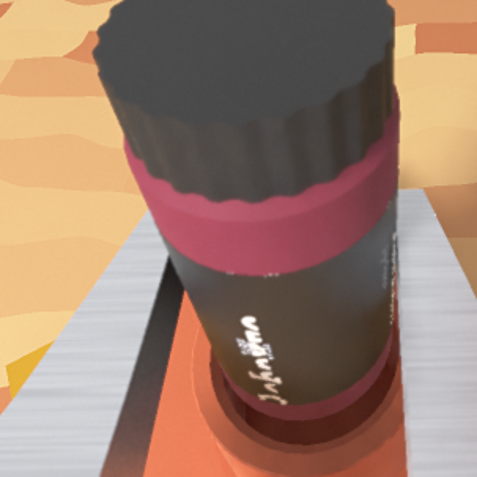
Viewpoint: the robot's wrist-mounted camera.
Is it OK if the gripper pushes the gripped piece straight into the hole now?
Yes. It's lined up and straight, so slide it straight in.
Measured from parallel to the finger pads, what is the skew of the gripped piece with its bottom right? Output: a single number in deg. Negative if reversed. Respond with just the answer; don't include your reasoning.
-0.5
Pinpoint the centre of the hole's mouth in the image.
x=309, y=342
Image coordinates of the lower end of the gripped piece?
x=306, y=330
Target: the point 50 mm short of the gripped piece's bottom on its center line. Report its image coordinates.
x=277, y=176
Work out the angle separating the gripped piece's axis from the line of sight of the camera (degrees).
25.8°
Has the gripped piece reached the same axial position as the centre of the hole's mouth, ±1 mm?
No
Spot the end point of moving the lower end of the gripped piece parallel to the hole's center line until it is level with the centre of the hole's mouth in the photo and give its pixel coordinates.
x=308, y=340
